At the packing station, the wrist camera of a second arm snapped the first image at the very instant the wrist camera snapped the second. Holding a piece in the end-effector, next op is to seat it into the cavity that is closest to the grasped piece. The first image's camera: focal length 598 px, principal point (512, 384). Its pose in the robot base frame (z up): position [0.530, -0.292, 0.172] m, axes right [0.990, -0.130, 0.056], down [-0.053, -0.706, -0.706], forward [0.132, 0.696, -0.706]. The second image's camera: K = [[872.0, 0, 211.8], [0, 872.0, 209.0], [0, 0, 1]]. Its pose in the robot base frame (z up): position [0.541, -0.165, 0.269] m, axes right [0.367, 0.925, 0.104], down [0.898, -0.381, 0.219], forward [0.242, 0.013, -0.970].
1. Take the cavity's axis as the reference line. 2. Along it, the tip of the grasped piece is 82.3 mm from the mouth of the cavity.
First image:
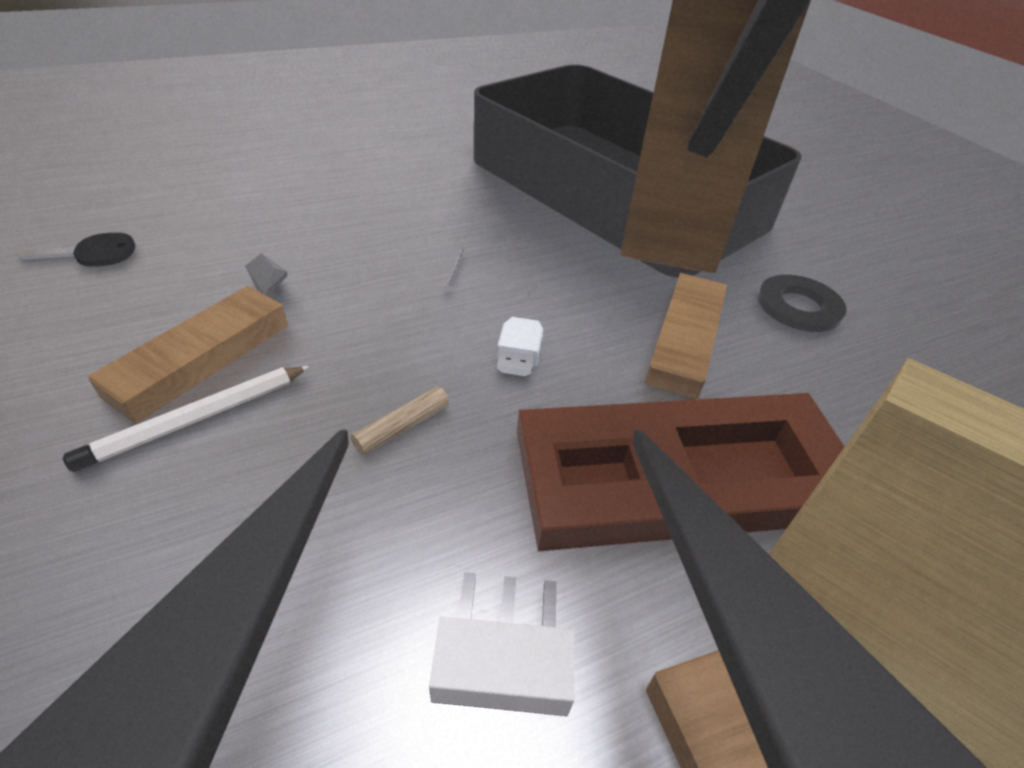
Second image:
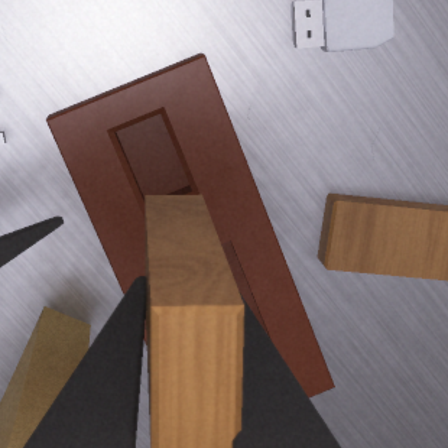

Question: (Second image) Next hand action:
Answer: Twist the piece 23° counterclockwise, as seen from its back end. Move the piece 3.6 mm up in the image. Then guide it straight in.
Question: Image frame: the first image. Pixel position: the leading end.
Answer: (668, 253)
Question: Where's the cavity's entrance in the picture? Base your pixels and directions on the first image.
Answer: (599, 460)
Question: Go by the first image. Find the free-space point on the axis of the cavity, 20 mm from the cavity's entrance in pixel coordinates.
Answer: (609, 422)
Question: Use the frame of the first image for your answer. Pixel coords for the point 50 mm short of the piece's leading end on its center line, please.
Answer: (731, 22)
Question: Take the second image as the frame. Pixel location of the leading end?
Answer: (173, 246)
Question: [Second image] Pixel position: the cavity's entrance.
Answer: (154, 163)
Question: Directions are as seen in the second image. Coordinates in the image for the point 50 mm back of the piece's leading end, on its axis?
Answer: (187, 330)
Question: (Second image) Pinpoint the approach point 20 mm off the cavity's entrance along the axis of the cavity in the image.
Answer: (156, 175)
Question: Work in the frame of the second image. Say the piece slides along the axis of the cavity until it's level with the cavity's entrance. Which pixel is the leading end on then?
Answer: (156, 175)
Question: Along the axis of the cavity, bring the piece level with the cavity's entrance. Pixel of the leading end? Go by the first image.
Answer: (610, 461)
